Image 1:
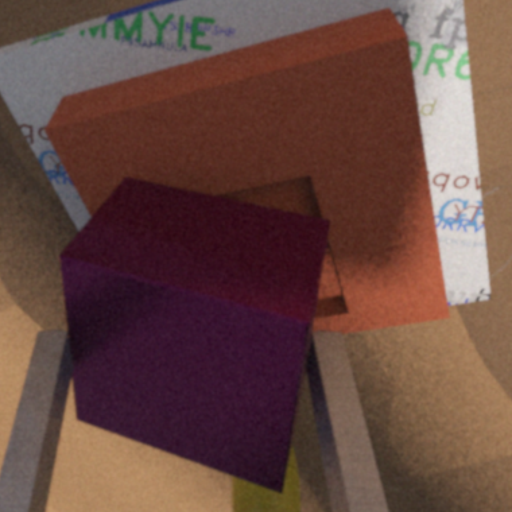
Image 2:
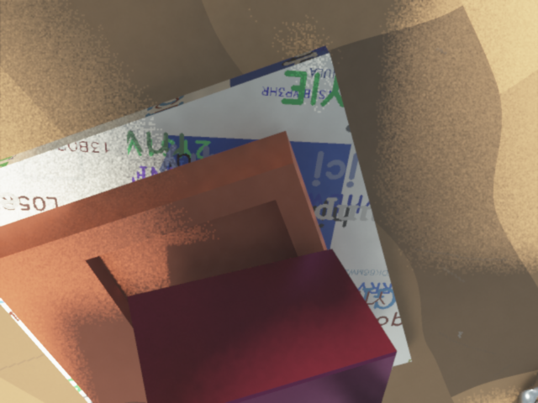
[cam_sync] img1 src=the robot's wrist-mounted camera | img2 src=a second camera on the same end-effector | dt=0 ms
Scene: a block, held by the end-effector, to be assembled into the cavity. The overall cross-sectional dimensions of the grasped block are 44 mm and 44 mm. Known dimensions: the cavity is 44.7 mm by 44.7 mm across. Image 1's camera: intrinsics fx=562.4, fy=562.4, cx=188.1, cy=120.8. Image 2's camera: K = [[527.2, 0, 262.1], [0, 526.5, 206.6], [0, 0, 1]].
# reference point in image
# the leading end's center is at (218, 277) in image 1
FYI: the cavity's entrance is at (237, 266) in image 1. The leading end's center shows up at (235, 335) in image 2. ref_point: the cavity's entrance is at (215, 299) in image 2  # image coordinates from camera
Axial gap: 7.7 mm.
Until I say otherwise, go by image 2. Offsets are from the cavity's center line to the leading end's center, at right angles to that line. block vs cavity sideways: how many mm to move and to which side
4.6 mm, left

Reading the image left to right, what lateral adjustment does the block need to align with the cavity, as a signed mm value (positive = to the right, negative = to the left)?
-4.6 mm

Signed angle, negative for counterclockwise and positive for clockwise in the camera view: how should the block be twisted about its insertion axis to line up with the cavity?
-19°

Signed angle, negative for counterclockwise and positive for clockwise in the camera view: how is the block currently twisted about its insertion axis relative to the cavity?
19°

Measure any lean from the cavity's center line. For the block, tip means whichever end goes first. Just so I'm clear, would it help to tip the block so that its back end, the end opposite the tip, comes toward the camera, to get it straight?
Yes

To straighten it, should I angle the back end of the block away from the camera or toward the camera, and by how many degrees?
Toward the camera, 5 degrees

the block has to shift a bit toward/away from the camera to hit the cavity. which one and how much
toward, 4.1 mm

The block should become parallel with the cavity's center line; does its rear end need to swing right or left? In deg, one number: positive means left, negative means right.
15
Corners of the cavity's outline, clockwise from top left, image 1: (117, 216), (310, 174), (349, 313), (180, 339)
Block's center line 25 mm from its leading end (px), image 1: (180, 364)
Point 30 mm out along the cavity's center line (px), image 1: (237, 381)
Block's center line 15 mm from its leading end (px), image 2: (256, 390)
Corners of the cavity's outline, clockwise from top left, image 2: (84, 260), (275, 199), (328, 334), (168, 378)
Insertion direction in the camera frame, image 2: [-0.07, -0.56, 0.82]
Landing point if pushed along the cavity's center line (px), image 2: (235, 311)
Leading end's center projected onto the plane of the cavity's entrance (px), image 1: (219, 253)

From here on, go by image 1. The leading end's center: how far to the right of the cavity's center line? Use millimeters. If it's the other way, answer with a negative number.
-4.4

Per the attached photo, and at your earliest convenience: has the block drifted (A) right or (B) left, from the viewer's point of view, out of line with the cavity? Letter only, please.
B
